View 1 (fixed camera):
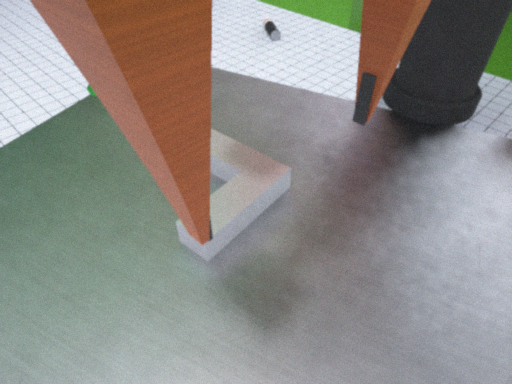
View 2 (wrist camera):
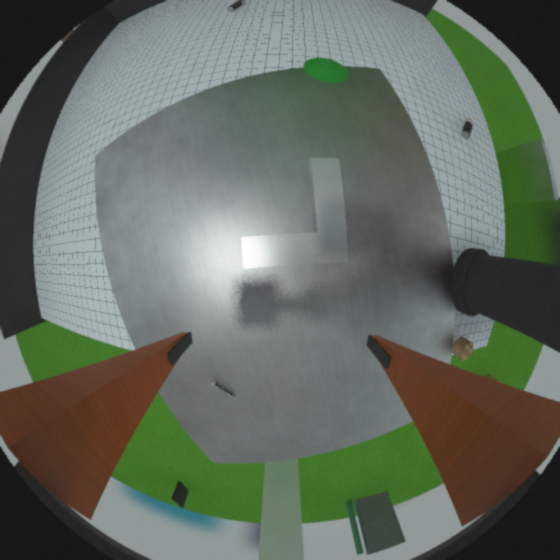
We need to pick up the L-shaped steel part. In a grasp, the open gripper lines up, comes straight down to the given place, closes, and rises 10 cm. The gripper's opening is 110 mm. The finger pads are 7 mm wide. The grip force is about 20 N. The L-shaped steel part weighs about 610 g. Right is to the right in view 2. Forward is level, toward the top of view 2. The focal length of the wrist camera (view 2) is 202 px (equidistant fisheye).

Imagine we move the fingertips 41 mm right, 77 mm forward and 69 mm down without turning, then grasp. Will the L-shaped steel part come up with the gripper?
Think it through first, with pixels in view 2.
Open fingertips: [264, 221] and [381, 228]
Their height above the table: 9 mm
Way in: clear.
The fingers overlap it by 10 mm from their tips.
Width at the pads: 26 mm
Once gripped, the pads press on it about 5° from head-on.
Weight: about 610 g
Center of mass: [309, 225], 18 mm horizontally from the middle of where it's gripped
The pads can hold that.
Answer: Yes.
